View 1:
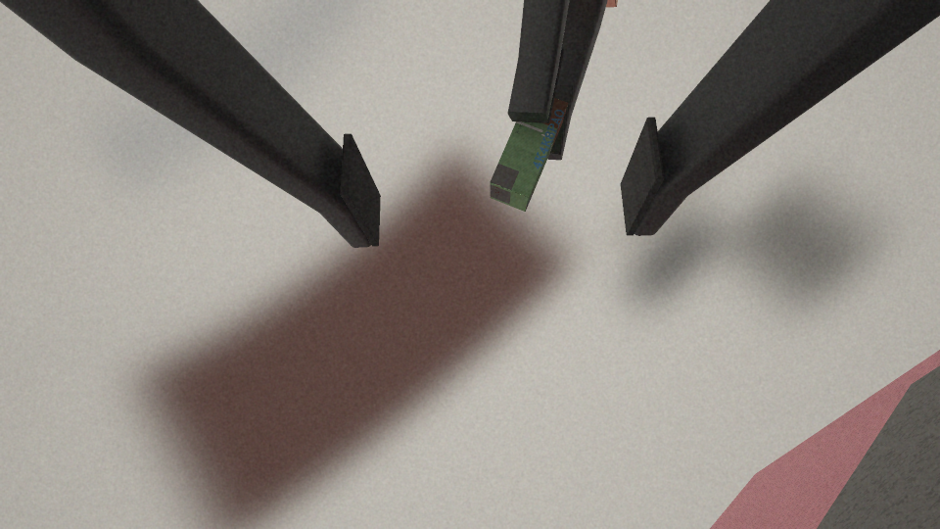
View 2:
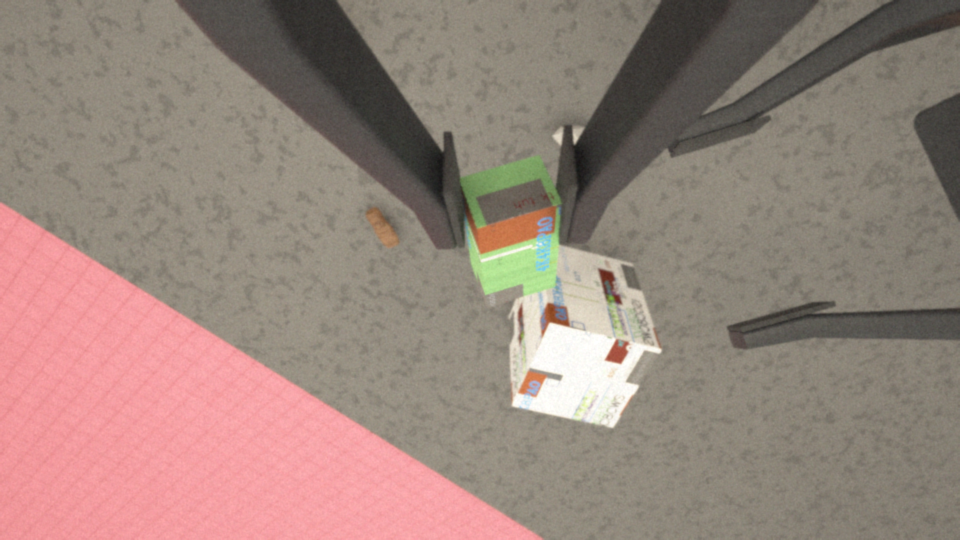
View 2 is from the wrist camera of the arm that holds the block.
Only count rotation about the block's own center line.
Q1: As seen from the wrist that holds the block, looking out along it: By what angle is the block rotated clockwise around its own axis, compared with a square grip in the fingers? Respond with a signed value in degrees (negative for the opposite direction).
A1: -16.7
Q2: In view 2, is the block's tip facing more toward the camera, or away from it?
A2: away
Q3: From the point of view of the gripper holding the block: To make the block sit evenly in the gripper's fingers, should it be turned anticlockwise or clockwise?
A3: clockwise
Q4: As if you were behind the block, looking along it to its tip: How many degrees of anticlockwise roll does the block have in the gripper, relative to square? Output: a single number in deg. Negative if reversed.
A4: 16.7
